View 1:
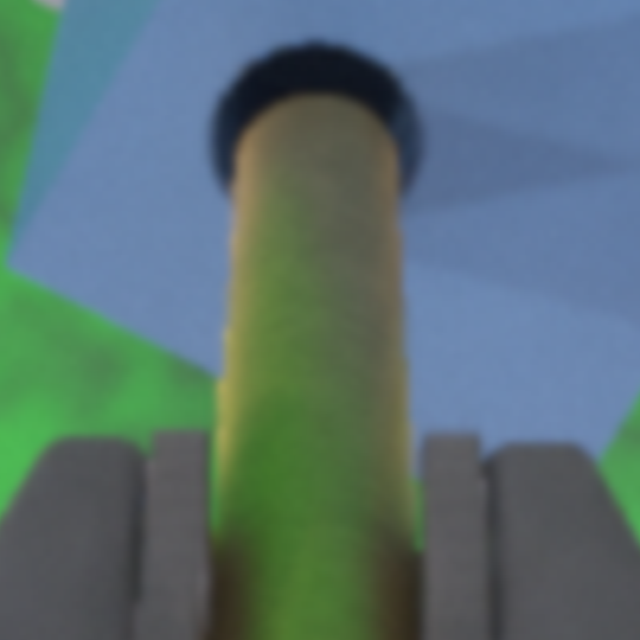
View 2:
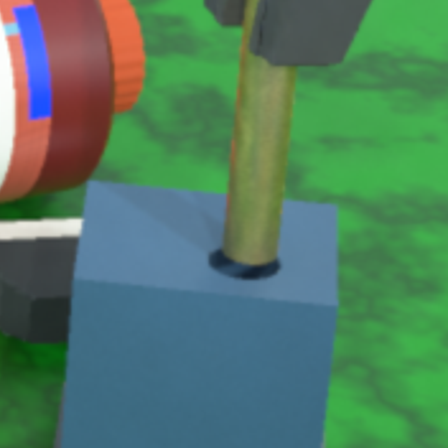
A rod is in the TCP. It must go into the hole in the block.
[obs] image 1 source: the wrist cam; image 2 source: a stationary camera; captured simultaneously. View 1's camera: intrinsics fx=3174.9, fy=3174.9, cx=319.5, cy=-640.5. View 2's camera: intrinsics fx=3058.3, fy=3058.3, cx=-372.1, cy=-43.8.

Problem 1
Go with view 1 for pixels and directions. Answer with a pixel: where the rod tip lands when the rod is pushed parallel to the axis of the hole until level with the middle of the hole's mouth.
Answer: (317, 158)
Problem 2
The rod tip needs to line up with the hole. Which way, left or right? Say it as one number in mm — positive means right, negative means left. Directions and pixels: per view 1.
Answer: -0.1
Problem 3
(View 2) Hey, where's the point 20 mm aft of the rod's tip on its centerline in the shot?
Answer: (261, 134)
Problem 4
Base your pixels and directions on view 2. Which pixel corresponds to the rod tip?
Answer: (249, 250)
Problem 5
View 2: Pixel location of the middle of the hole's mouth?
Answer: (244, 261)
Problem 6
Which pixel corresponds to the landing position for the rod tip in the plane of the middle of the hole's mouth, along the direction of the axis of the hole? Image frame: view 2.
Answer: (248, 260)
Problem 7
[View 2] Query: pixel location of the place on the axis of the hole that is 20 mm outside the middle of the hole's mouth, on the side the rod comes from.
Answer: (255, 145)
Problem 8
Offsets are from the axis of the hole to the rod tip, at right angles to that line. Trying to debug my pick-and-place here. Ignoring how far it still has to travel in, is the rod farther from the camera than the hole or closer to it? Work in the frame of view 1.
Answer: Farther
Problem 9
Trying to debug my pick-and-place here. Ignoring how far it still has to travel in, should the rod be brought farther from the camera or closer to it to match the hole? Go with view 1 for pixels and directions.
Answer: Closer
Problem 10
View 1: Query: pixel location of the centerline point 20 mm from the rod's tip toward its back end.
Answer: (316, 362)
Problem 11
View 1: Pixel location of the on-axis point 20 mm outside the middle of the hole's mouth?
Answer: (313, 325)
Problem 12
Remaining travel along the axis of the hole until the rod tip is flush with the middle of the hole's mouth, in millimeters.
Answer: 1.7 mm
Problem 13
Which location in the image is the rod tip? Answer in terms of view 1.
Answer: (317, 171)
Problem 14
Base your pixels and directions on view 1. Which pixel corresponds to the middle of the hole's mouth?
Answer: (316, 142)
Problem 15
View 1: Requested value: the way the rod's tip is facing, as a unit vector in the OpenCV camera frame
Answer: [0.00, -0.19, 0.98]
